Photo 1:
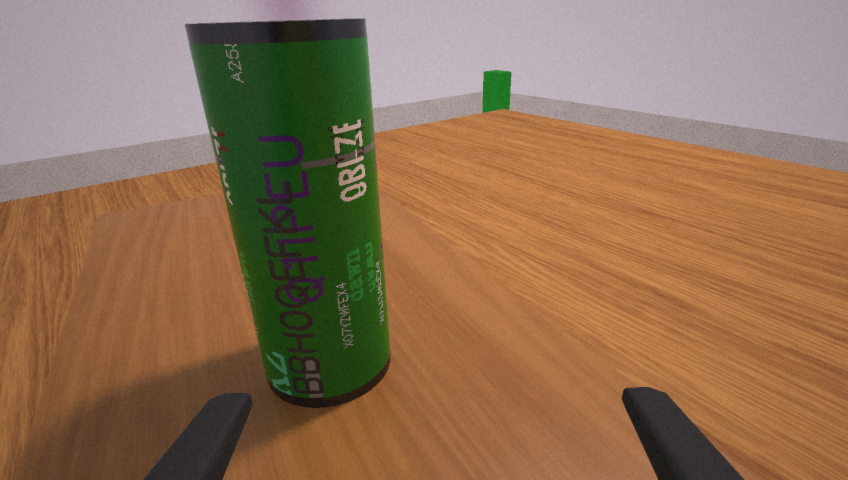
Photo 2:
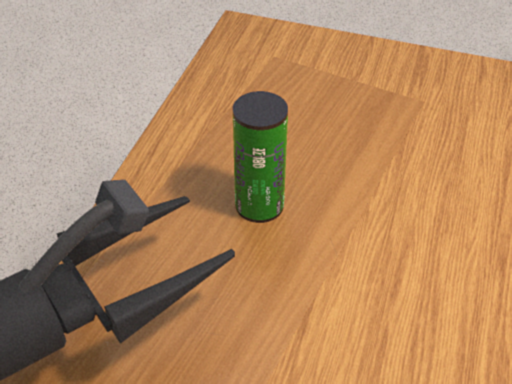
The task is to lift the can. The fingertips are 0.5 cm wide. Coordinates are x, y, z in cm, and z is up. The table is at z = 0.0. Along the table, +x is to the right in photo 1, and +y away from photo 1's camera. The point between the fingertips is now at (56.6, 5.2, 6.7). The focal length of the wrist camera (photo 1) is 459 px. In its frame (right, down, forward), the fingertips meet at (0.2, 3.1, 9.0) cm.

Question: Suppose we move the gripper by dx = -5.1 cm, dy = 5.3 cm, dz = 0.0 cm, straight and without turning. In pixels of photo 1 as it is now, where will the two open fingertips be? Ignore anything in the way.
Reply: (143, 270) and (382, 266)

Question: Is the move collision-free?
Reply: Yes

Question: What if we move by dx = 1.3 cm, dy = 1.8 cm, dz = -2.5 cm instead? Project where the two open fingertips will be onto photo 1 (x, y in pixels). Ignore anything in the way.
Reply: (342, 418) and (627, 414)

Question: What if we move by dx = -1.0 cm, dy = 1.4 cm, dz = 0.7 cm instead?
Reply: (221, 327) and (554, 321)

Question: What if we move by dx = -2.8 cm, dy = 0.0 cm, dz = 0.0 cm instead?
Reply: (110, 402) and (477, 397)

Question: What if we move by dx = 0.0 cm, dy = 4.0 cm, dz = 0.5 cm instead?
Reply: (297, 277) and (567, 272)

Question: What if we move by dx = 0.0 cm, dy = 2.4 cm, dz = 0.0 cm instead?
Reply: (284, 325) and (583, 320)

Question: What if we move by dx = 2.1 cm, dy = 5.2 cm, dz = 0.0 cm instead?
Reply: (379, 267) and (624, 262)
